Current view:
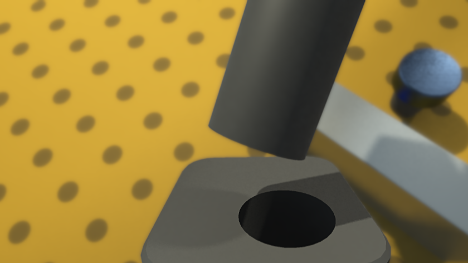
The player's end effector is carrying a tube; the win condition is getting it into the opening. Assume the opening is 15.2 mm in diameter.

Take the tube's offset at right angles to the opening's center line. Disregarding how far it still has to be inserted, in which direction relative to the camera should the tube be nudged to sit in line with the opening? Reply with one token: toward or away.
toward
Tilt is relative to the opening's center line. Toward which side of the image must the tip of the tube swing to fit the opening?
Right
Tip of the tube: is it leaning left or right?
Left.
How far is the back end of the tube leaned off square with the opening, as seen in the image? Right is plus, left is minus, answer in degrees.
18°
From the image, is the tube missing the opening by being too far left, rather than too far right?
Yes
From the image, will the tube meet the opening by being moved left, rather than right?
No
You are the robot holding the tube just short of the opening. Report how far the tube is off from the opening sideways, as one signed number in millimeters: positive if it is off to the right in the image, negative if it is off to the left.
-5 mm
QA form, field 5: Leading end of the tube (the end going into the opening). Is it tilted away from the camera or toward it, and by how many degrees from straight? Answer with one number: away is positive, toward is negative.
-12°
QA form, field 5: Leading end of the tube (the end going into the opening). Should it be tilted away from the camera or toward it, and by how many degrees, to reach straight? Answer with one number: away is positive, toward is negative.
12°
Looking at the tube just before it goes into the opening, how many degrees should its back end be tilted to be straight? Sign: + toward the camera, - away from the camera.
+12°
